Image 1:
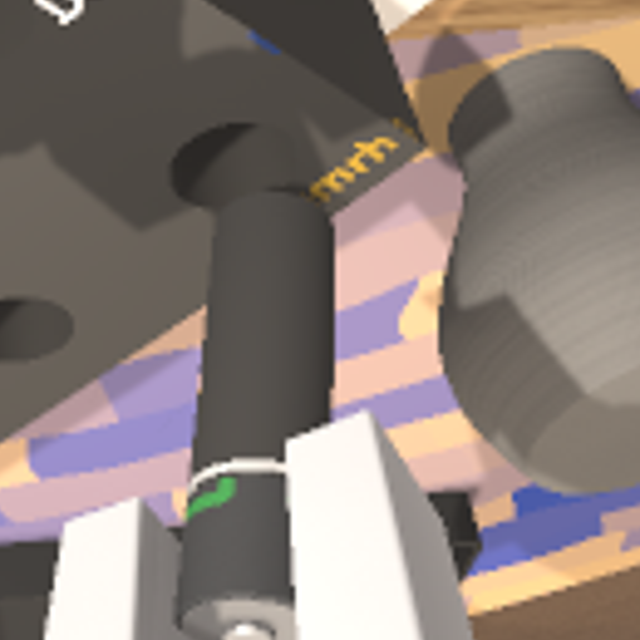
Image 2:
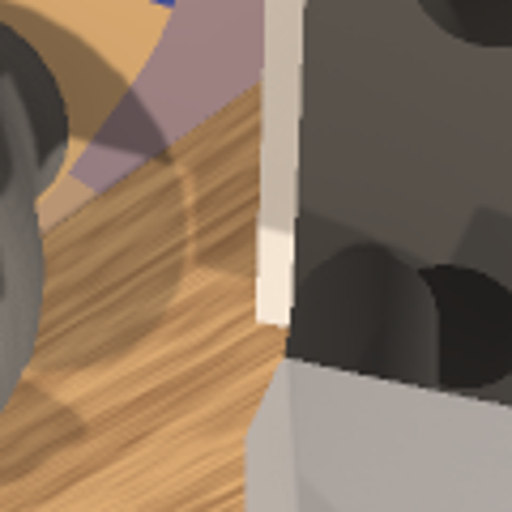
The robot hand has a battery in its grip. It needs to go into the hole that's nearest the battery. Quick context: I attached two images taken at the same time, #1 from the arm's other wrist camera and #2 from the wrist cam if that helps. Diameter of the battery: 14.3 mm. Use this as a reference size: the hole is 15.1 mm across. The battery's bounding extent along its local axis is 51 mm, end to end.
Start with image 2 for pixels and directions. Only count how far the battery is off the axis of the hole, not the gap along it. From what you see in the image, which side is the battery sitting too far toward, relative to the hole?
The left

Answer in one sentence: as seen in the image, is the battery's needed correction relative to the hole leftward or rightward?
Its needed correction is rightward.

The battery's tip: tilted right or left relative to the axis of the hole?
left

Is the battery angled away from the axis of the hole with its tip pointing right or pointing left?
left

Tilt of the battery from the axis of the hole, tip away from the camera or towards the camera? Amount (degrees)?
away, 10 deg
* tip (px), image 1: (274, 230)
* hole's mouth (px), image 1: (234, 167)
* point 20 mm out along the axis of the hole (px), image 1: (268, 311)
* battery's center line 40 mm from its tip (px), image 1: (256, 536)
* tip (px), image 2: (364, 314)
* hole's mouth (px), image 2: (454, 328)
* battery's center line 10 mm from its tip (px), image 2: (359, 365)
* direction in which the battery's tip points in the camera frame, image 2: [0.16, -0.29, 0.94]
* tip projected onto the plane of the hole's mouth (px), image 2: (373, 293)
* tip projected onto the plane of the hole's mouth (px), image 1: (268, 205)

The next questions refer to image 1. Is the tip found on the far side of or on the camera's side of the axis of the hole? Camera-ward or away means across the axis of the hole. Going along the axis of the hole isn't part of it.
far side
